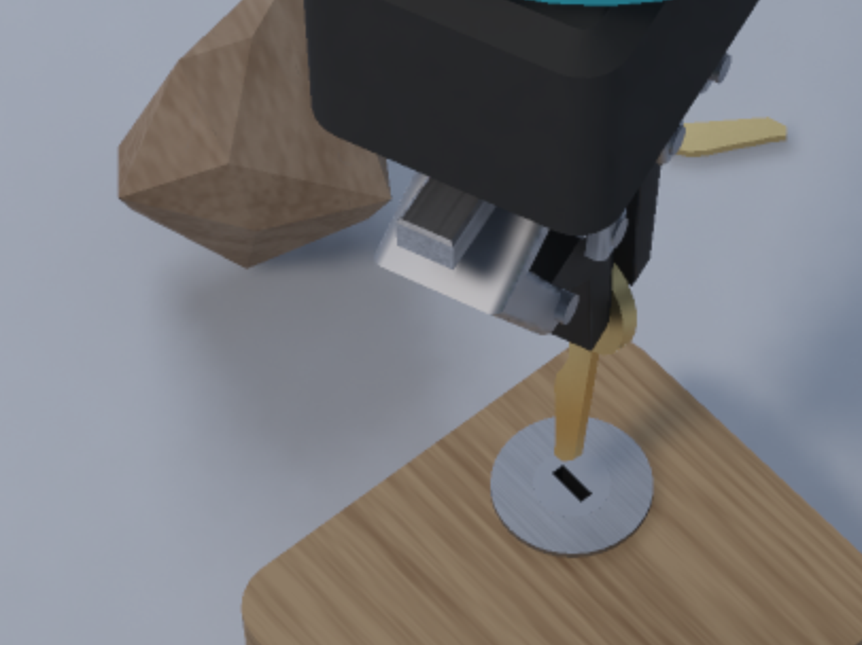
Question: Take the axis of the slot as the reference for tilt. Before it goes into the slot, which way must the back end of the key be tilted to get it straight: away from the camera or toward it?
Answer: The back end must be tilted 5° toward the camera.
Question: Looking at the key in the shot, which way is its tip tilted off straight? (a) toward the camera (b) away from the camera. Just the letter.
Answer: a
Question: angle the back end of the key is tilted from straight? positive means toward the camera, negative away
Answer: -5°
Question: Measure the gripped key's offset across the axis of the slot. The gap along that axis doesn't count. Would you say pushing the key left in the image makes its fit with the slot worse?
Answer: Yes
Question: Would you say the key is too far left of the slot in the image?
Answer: Yes
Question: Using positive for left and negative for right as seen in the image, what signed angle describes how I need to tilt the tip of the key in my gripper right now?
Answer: -5°
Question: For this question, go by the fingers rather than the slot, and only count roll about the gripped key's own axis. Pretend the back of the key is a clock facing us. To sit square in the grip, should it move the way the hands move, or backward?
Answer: It should move backward, 21°.
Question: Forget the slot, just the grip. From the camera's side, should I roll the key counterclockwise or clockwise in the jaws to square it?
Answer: counterclockwise
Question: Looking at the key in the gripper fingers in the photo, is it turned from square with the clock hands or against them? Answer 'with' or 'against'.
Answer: with
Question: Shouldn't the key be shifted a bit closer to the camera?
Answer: No
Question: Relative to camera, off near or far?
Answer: Near
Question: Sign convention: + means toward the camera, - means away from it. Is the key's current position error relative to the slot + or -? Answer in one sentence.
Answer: The error is +.
